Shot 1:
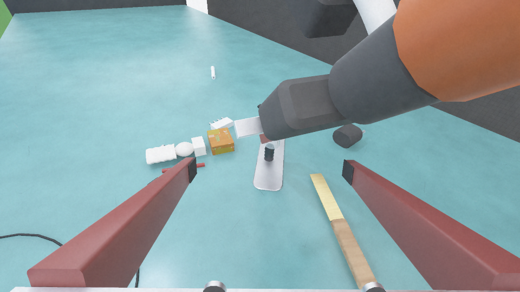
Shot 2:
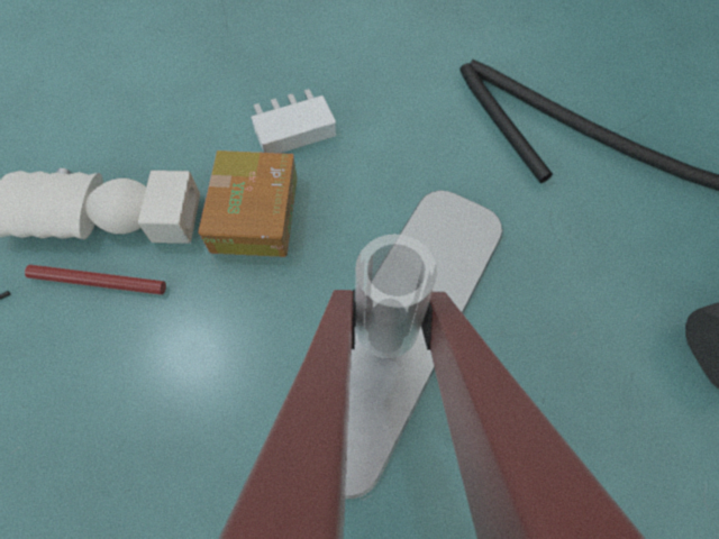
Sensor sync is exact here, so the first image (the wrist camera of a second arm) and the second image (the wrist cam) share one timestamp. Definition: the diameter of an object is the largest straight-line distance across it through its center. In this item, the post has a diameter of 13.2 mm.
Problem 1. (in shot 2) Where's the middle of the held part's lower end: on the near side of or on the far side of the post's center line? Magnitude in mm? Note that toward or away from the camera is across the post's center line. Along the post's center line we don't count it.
Near side, 8.6 mm
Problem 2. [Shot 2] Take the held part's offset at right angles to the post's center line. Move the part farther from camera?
Yes
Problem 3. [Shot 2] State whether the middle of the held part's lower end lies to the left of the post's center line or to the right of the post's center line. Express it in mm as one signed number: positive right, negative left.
-0.1
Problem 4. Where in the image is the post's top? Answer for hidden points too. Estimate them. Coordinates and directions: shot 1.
(269,145)
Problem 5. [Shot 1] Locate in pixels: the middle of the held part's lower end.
(272,144)
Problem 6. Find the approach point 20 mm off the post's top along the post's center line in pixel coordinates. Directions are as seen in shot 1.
(270,133)
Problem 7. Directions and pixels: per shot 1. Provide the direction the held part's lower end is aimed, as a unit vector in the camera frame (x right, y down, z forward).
[-0.04, 0.77, 0.64]
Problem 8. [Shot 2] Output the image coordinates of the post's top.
(389,312)
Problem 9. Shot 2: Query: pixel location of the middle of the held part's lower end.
(387,328)
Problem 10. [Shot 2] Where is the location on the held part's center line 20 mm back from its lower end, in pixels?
(391,302)
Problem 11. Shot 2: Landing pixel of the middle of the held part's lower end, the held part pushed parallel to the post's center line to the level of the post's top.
(385,337)
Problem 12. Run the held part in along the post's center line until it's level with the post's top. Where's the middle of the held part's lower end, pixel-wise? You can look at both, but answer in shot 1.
(271,150)
